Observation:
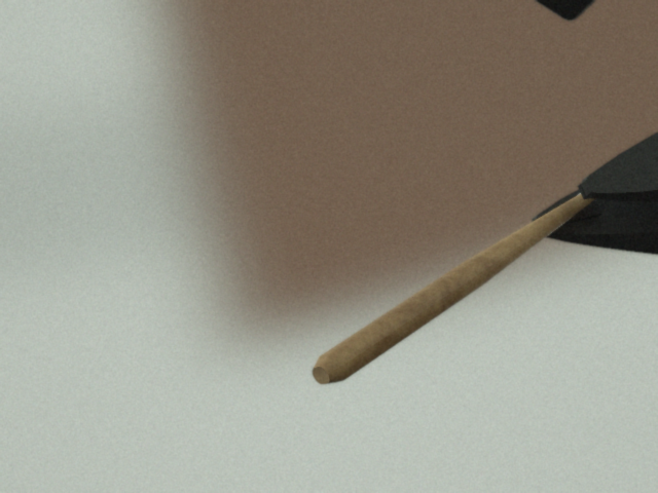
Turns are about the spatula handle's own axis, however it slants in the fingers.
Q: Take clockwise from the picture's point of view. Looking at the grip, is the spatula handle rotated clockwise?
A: Yes
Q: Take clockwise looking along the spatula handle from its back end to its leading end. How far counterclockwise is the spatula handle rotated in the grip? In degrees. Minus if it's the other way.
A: 12
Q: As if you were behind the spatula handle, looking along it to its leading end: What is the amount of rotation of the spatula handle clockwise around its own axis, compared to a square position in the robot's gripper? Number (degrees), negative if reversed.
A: -12
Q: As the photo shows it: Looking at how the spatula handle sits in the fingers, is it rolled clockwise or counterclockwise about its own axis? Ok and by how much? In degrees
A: Clockwise, 12°
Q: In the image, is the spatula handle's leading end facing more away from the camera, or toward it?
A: Toward
